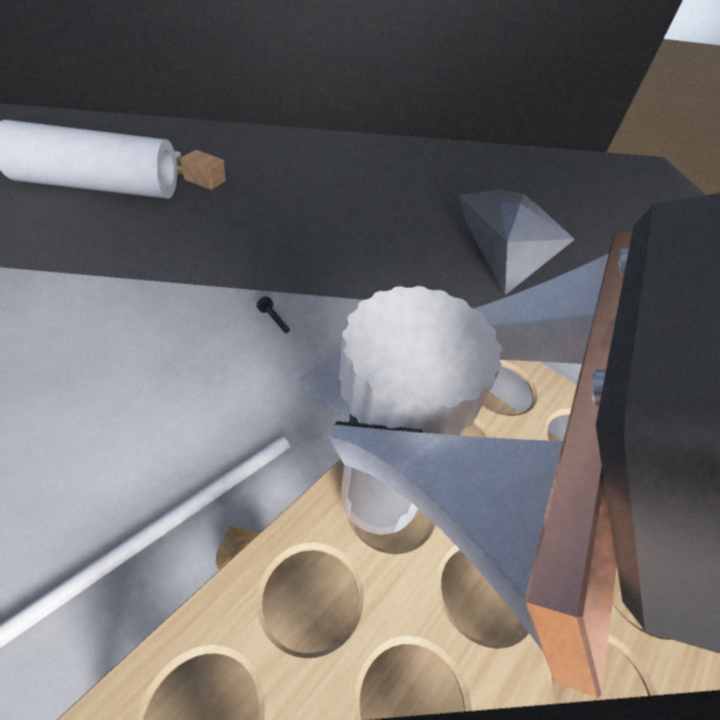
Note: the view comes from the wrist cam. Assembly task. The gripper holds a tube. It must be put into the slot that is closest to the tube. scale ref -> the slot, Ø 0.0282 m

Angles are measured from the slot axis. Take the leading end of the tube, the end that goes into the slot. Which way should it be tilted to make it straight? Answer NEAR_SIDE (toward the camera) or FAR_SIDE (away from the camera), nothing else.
NEAR_SIDE
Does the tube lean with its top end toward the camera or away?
toward
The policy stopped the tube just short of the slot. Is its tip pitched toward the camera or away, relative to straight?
Its tip is pitched away from the camera.
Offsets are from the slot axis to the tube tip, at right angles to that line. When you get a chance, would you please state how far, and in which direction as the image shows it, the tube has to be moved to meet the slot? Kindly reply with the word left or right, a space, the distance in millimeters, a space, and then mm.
right 5.0 mm
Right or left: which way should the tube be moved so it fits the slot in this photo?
right
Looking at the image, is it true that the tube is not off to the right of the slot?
Yes
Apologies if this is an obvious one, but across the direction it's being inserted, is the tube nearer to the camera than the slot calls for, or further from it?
further
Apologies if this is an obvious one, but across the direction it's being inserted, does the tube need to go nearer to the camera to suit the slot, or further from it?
nearer
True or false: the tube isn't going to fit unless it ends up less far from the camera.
True
